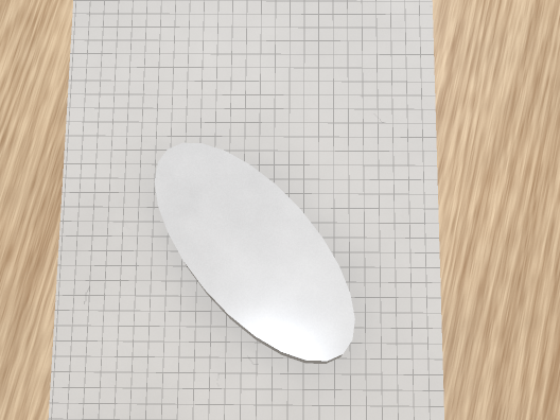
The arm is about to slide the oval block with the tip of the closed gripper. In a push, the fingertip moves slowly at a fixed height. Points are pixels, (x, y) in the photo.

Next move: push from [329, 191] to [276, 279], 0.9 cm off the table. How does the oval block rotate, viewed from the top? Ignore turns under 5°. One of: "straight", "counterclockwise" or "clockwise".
clockwise

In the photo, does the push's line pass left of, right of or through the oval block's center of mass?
Right of it

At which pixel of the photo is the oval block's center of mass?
[253, 252]

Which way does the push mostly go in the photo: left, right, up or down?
down
